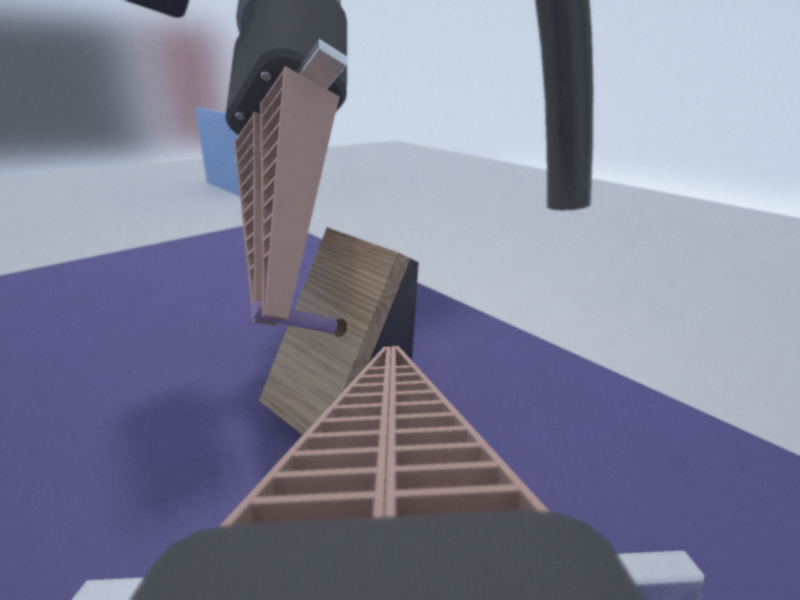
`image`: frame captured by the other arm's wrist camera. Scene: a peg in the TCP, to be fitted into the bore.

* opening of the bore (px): (339, 327)
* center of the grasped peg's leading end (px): (332, 326)
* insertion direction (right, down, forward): [0.53, 0.18, 0.83]
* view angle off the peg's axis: 60.5°
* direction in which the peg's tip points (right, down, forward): [0.77, 0.22, 0.60]
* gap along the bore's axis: 5.8 mm
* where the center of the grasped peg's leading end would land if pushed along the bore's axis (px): (340, 327)
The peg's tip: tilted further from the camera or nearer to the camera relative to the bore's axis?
nearer
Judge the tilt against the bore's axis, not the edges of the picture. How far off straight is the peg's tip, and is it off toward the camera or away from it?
19.2°, toward the camera
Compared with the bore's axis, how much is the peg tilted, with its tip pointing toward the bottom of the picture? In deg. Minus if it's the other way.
0.8
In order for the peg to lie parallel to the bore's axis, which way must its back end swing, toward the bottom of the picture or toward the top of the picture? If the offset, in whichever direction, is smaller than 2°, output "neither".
neither
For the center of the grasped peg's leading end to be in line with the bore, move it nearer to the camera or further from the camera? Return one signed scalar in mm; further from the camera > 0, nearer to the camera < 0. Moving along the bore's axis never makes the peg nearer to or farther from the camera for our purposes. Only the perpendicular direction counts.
0.3
